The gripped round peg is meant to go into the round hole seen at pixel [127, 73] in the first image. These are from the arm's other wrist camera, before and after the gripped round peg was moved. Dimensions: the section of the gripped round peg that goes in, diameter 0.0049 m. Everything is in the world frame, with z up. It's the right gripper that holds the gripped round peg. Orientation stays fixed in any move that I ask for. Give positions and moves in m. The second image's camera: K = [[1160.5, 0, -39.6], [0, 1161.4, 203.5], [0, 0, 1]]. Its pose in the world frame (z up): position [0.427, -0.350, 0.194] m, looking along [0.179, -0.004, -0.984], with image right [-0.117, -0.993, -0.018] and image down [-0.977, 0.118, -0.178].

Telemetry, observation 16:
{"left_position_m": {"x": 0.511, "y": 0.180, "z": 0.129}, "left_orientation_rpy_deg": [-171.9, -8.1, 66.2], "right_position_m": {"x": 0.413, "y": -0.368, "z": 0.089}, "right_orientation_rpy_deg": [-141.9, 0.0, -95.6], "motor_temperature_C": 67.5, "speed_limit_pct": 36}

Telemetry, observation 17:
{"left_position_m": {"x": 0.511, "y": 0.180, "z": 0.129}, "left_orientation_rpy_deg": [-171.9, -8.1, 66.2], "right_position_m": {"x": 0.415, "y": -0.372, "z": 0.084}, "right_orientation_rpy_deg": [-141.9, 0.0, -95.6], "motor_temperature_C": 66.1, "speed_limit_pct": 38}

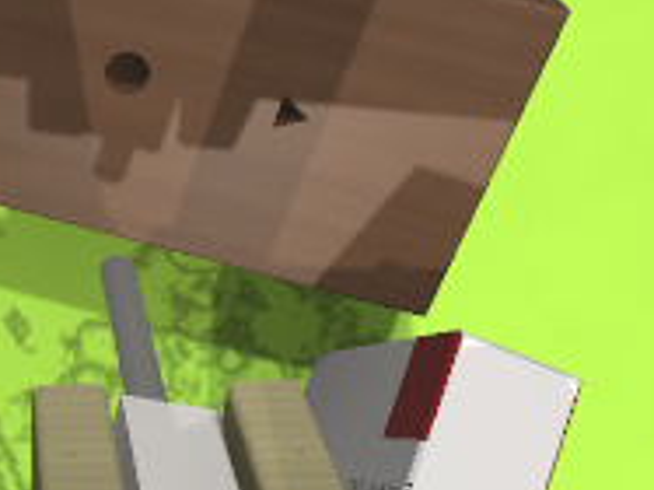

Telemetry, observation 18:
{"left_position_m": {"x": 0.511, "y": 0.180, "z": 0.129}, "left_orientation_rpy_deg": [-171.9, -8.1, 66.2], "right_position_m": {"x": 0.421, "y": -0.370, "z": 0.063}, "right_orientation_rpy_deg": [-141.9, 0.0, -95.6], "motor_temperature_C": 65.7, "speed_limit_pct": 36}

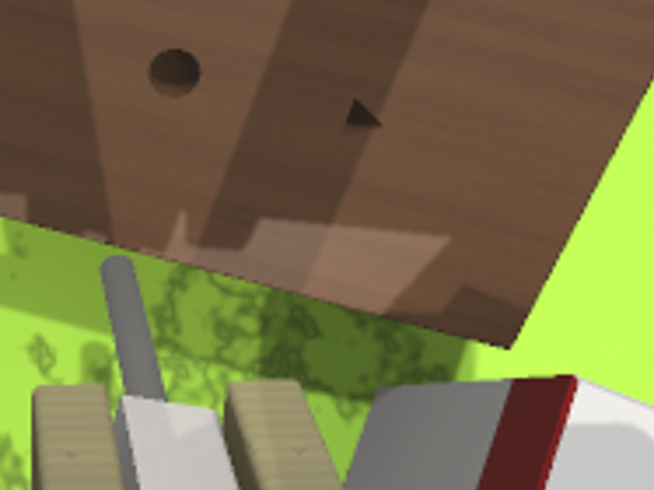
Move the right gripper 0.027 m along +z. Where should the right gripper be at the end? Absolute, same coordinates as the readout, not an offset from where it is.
{"x": 0.421, "y": -0.370, "z": 0.090}
